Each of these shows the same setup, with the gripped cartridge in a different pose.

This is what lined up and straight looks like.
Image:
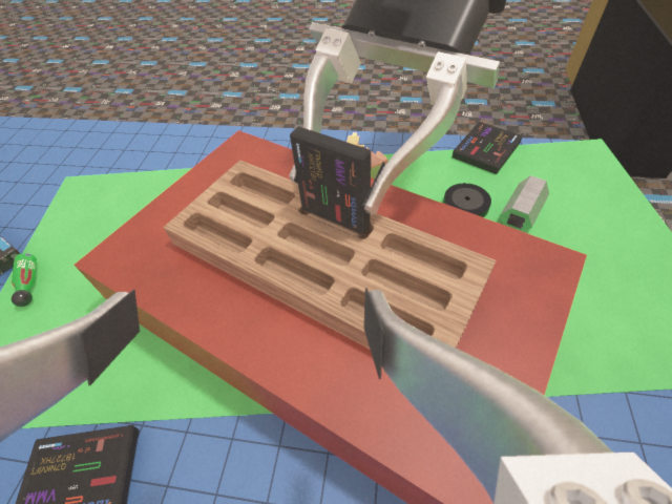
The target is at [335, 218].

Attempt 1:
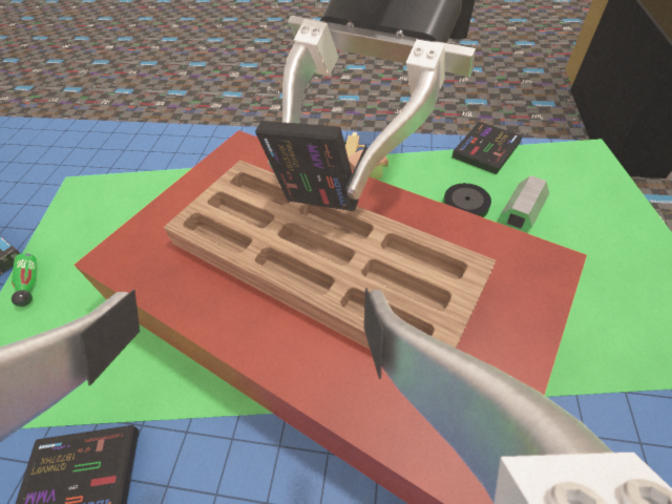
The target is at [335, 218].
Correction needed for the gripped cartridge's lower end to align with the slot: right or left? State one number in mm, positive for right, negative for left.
7
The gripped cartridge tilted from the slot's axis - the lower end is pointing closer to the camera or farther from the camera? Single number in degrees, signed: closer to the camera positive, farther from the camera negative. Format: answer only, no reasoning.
-5
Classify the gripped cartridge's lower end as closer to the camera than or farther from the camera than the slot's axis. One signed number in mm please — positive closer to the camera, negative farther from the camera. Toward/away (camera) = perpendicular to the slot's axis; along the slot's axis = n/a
-6
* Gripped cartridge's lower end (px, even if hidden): [322, 201]
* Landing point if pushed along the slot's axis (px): [323, 213]
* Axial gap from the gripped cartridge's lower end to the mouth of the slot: 11 mm

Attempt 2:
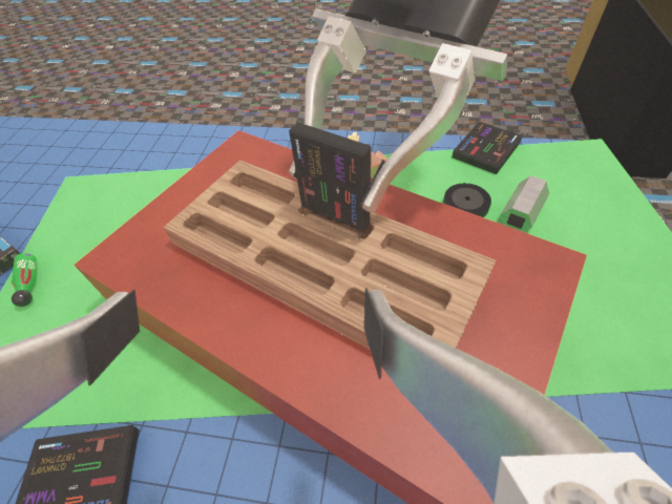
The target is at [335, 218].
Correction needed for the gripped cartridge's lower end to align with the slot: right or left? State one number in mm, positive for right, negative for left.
0
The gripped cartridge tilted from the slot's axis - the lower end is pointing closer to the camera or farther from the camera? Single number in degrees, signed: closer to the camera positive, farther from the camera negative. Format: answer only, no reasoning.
0
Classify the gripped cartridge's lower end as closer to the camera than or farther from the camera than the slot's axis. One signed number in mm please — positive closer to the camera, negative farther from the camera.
0
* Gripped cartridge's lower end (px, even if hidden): [335, 215]
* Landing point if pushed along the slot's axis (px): [335, 218]
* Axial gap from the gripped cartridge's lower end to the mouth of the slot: 3 mm

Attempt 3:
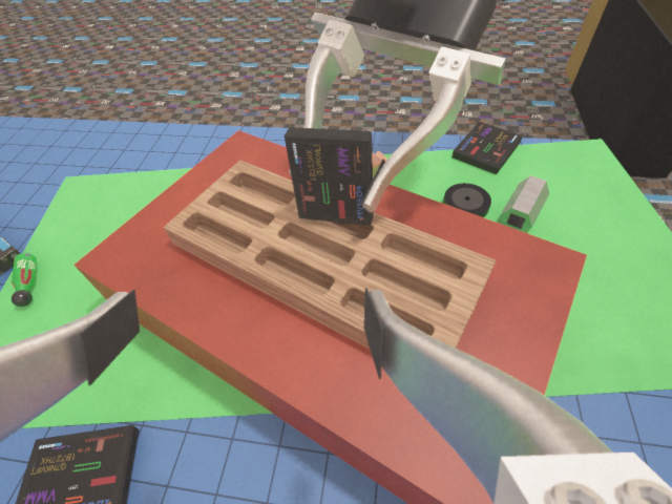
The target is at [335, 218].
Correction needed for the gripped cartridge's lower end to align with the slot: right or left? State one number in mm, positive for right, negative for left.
0
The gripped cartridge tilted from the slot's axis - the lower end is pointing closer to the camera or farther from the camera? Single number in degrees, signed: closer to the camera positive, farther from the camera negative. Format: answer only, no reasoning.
7
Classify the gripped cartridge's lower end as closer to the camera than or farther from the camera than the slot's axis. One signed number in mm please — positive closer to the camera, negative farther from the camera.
4
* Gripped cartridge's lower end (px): [335, 218]
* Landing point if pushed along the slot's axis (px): [336, 222]
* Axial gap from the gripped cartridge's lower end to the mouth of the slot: 4 mm

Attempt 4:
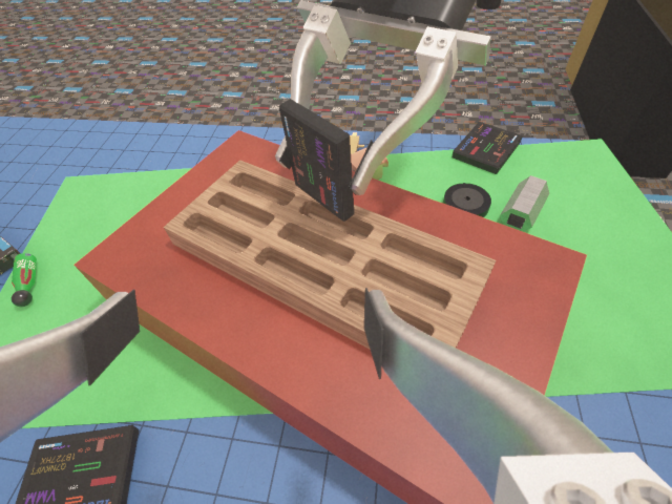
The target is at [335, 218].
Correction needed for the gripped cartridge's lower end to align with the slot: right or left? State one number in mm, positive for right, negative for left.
6
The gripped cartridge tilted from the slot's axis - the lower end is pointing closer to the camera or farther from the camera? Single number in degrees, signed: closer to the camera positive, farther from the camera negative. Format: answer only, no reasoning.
-2
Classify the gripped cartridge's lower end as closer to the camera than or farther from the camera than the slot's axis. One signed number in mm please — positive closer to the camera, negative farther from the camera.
-5
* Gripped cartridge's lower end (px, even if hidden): [324, 199]
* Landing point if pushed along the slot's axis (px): [325, 214]
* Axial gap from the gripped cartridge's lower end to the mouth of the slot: 14 mm

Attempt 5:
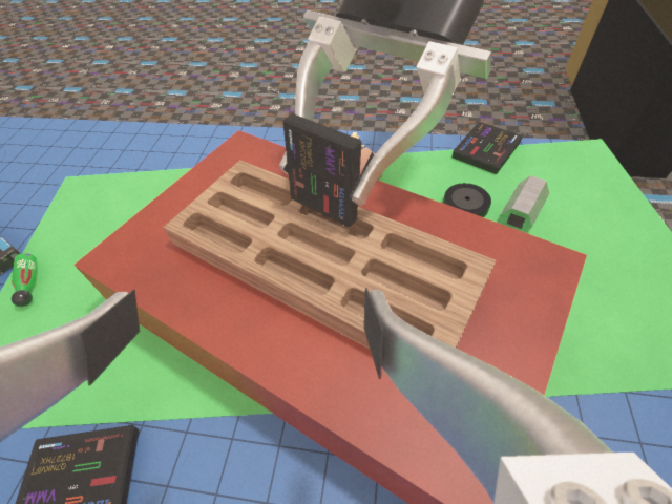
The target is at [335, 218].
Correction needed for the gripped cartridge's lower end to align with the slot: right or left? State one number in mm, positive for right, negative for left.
8
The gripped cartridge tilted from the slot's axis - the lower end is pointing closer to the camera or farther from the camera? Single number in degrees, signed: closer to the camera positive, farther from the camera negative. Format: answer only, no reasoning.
2
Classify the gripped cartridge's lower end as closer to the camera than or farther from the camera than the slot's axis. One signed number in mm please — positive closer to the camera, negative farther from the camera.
-5
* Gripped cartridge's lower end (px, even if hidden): [323, 209]
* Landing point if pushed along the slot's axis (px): [323, 213]
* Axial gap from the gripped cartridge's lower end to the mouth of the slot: 4 mm

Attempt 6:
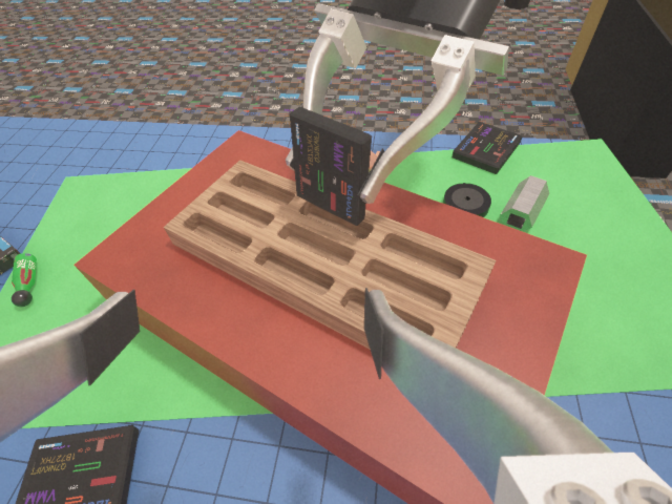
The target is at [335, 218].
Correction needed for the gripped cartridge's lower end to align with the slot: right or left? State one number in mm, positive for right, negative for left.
3
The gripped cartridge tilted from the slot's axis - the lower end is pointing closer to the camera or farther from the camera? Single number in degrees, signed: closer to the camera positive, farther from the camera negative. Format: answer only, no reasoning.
1
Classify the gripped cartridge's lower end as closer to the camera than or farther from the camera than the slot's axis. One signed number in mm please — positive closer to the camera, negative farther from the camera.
1
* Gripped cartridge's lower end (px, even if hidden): [329, 207]
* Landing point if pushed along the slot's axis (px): [331, 219]
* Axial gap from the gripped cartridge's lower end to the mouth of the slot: 11 mm

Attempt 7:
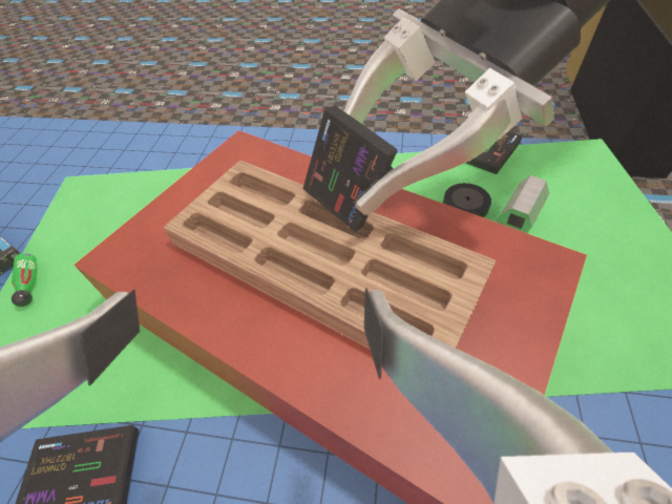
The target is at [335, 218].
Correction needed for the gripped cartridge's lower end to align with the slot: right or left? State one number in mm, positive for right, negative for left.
2
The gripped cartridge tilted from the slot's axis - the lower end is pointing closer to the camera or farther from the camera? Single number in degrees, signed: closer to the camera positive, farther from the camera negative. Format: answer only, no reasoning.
3
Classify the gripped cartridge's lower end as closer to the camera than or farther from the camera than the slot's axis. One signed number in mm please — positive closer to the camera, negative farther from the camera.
-4
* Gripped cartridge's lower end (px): [332, 208]
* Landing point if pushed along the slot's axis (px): [332, 214]
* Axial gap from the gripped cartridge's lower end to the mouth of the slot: 6 mm
